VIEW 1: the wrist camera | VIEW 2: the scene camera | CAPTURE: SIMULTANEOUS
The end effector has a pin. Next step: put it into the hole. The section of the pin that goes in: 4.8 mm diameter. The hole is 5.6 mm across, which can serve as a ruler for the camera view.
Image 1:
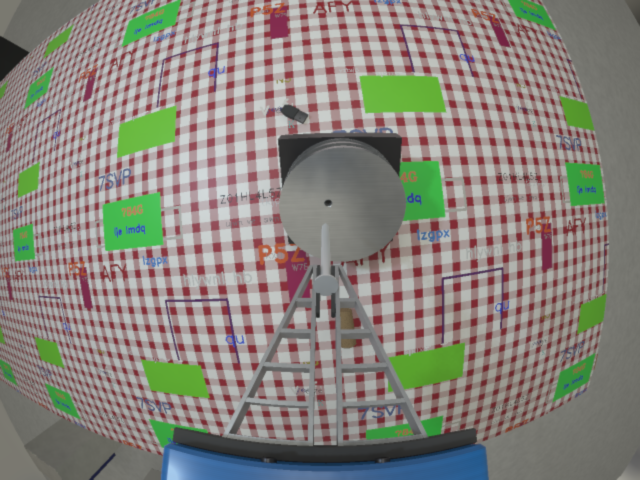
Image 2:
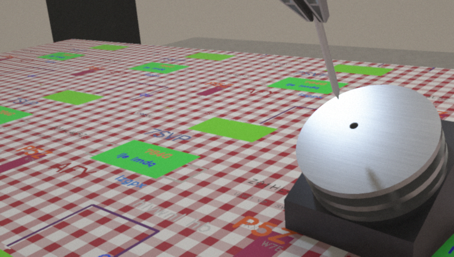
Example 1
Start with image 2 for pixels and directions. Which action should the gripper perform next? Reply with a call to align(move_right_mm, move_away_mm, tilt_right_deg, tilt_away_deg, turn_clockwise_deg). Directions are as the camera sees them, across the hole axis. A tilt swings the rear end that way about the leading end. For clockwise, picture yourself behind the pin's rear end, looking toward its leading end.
align(3.0, -0.3, -6, -7, 0)
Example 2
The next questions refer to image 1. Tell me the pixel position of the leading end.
(325, 223)
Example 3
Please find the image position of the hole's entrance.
(328, 203)
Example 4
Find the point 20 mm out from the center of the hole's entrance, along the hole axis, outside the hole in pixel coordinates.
(328, 215)
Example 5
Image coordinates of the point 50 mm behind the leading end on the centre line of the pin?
(325, 257)
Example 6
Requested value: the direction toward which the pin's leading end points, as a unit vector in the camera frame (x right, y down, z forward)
[0.00, -0.38, 0.92]
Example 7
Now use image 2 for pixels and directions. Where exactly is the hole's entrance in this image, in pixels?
(353, 125)
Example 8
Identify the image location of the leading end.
(338, 99)
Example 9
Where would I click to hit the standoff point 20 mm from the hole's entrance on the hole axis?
(345, 106)
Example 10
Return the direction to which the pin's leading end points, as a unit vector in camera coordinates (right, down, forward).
[0.32, 0.78, 0.54]
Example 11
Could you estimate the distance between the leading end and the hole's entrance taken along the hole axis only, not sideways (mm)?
28 mm
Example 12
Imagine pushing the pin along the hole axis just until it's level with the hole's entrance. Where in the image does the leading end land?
(349, 126)
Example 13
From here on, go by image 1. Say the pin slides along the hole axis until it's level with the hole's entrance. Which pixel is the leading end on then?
(325, 205)
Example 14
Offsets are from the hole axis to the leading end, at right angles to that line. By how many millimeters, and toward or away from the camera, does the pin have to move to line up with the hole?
2 mm toward the camera.
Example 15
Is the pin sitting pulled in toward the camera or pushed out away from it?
Pushed out away from the camera, 2 mm.
